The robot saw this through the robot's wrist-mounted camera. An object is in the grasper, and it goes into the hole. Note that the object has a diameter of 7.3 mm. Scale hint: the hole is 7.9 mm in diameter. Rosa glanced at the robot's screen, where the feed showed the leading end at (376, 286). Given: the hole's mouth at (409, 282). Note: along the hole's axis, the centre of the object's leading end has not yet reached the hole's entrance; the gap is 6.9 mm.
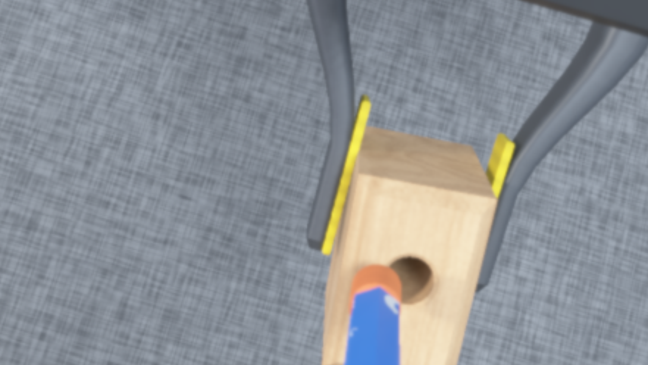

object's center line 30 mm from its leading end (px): (371, 355)
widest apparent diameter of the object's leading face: 35 px
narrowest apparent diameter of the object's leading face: 34 px
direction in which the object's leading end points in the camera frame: [0.04, -0.37, 0.93]
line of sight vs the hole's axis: 20°
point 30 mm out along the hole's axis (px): (421, 359)
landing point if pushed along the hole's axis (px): (375, 271)
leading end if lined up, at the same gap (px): (411, 297)

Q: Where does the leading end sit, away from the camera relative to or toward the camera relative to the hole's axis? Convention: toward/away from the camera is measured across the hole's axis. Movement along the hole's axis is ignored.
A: toward

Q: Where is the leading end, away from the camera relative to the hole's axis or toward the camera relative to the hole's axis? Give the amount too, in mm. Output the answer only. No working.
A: toward, 2 mm

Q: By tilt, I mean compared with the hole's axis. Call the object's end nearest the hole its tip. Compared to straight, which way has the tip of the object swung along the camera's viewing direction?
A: Away from the camera

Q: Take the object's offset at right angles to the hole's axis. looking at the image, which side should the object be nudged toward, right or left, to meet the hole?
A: right

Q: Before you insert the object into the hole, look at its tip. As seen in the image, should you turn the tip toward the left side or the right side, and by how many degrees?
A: The left side, 2 degrees
